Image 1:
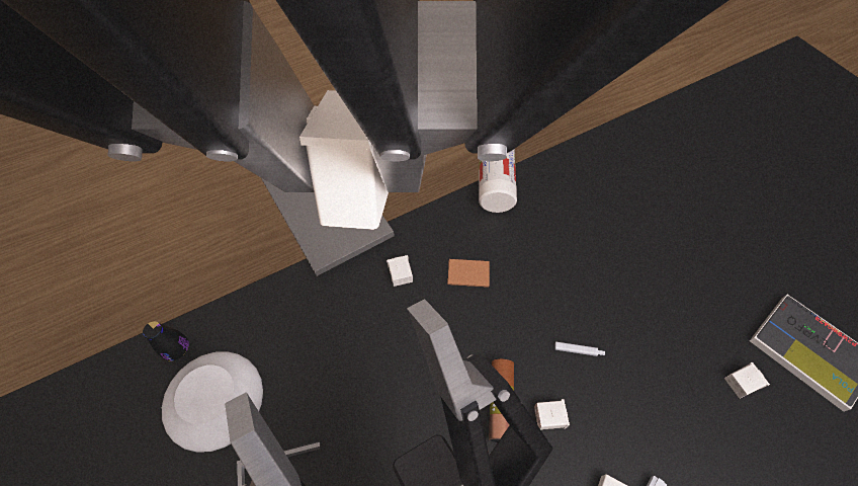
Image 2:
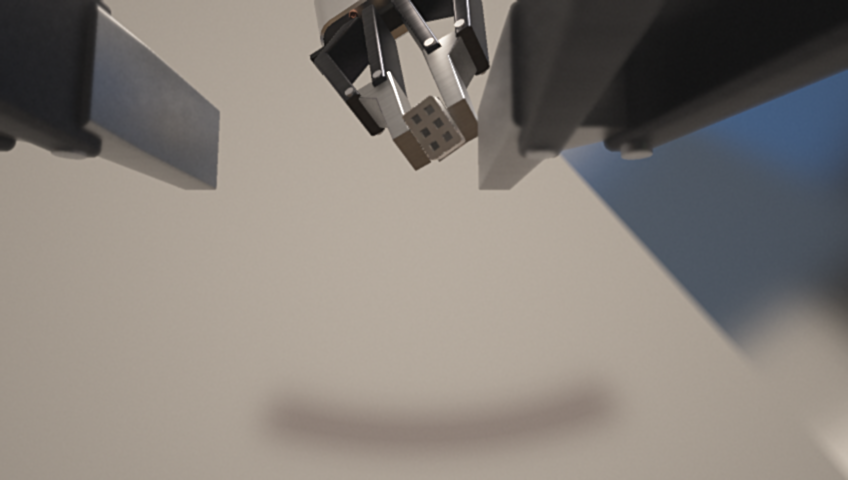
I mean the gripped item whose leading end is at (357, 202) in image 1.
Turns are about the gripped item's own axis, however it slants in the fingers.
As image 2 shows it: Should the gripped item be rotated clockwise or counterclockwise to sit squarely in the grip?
clockwise
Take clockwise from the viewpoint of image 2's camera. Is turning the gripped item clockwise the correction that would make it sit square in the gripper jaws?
yes
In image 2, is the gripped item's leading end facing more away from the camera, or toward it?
toward
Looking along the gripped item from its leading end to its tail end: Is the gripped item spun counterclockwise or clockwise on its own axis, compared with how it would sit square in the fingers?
counterclockwise
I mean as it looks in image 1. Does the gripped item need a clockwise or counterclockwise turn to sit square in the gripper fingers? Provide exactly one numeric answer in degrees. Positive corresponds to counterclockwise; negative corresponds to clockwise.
6
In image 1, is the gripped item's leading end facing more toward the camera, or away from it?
away
